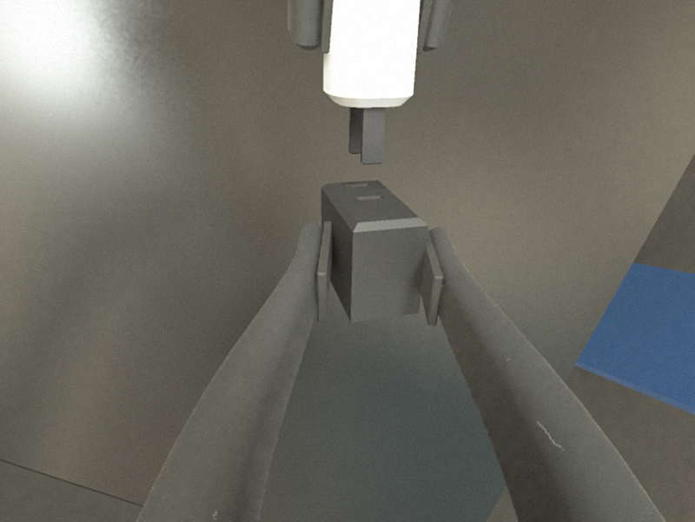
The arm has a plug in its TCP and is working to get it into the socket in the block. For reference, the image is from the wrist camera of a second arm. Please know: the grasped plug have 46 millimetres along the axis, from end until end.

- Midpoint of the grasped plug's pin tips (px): (365, 158)
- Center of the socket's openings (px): (363, 191)
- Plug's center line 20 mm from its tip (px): (367, 88)
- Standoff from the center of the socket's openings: 10.3 mm
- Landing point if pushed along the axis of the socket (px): (363, 191)
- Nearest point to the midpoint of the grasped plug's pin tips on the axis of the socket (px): (365, 158)
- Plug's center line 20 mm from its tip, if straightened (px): (367, 88)
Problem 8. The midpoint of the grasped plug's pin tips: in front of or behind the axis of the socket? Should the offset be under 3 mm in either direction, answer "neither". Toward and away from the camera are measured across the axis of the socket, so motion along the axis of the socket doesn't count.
neither
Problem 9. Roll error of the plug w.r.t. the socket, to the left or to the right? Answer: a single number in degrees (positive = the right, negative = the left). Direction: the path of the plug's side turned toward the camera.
0
